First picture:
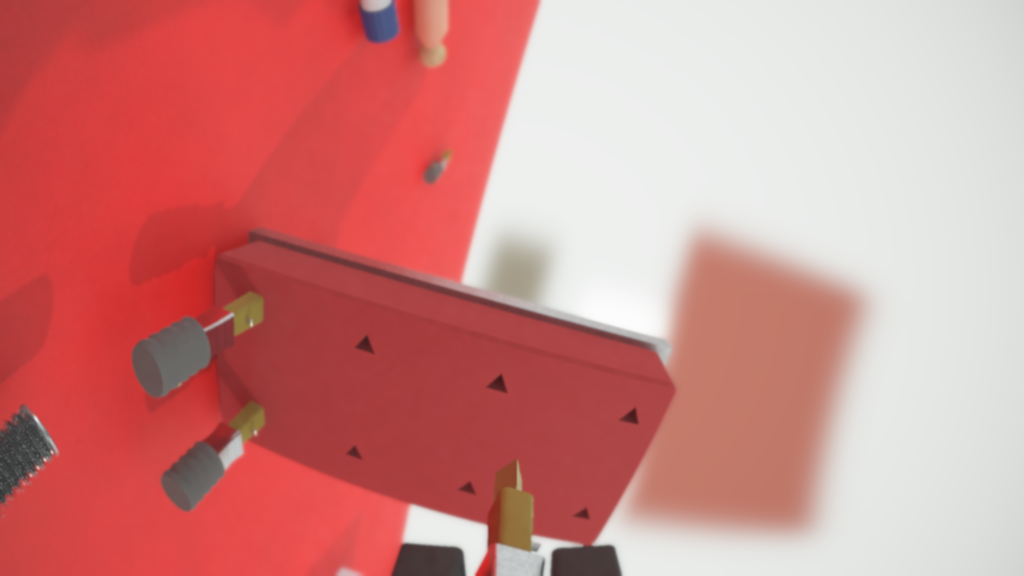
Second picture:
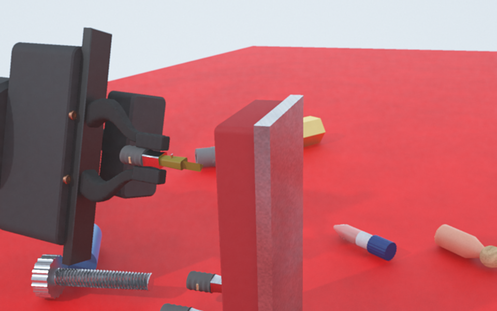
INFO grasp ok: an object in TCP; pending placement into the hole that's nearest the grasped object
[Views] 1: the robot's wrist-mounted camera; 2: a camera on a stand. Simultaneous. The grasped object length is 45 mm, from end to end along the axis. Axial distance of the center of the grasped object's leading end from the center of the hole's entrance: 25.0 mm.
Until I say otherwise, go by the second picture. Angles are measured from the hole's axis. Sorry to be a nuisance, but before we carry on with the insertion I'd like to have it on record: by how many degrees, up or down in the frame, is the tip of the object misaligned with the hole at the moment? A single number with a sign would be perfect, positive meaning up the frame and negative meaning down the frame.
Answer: -4°

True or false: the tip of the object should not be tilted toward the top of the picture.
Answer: False

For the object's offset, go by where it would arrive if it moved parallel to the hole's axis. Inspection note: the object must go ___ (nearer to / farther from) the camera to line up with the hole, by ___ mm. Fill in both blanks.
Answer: Farther from, 2 mm

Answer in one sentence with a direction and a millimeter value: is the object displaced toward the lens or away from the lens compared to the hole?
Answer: It is displaced 2 mm toward the lens.

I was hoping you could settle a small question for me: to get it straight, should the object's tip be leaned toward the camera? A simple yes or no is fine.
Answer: No
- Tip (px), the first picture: (511, 469)
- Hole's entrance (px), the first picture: (498, 384)
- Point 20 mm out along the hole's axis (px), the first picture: (485, 441)
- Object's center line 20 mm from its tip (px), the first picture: (508, 558)
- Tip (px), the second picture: (201, 166)
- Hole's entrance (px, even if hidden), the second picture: (250, 180)
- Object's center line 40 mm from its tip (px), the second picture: (134, 155)
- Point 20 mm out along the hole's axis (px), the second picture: (211, 177)
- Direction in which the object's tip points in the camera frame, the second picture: [0.91, 0.13, -0.39]
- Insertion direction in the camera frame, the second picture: [0.95, 0.07, -0.30]
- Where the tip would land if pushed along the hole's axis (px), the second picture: (250, 170)
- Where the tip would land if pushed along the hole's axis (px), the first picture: (521, 392)

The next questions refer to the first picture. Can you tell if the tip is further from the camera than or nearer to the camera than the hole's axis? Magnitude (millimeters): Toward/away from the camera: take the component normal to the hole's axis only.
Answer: Further, 1 mm

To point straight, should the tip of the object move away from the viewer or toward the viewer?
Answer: toward

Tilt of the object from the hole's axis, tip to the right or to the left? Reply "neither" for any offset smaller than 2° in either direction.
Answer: Left
